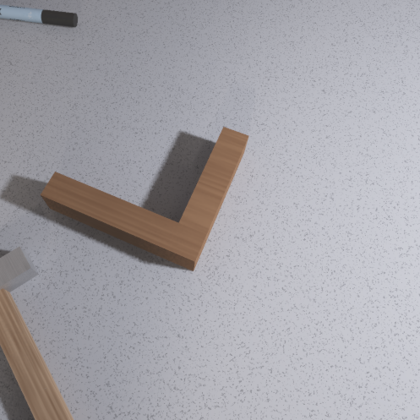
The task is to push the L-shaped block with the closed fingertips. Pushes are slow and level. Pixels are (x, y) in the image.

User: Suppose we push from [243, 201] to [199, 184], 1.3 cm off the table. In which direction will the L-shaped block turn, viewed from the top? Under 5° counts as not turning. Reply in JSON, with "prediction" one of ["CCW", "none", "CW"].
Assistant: {"prediction": "CCW"}
